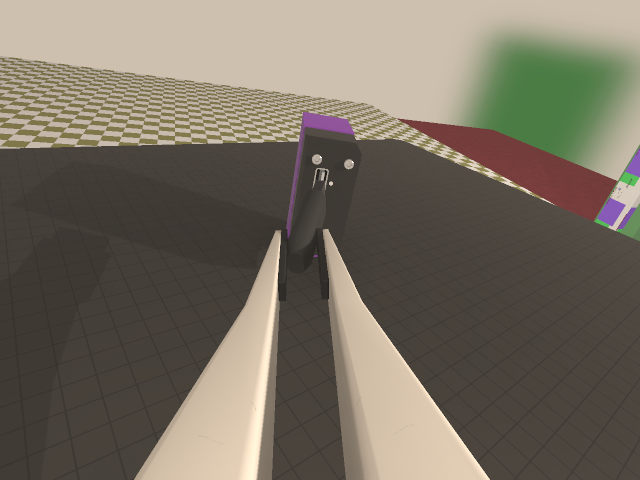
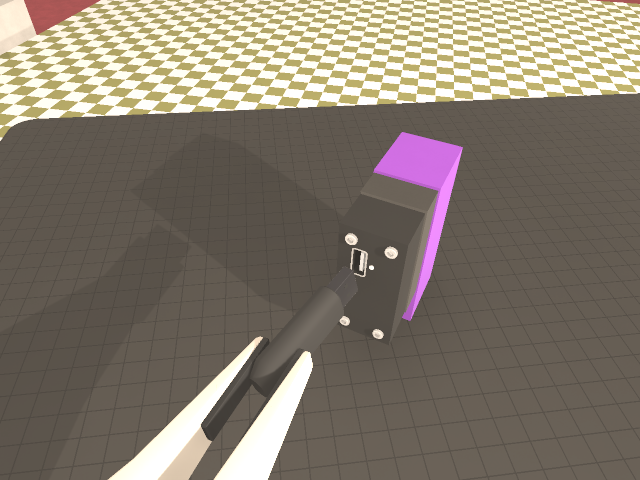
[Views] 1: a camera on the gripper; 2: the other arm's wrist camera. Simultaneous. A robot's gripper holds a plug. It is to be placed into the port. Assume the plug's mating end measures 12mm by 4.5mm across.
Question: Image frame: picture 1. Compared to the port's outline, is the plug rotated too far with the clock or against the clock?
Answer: against
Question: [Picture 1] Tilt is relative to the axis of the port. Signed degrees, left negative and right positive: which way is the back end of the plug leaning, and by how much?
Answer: -14°
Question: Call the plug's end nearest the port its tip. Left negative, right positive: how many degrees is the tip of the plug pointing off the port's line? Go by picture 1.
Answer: 14°
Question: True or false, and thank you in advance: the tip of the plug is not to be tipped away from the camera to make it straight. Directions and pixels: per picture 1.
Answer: False
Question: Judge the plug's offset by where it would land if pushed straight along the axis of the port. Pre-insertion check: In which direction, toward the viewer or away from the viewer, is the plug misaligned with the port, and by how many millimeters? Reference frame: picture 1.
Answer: Away from the viewer, 2.1 mm
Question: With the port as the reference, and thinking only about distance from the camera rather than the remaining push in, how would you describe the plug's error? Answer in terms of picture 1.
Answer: Further from the camera than the target
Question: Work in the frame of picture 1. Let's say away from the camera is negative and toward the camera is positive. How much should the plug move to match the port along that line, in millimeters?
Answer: +2.1 mm
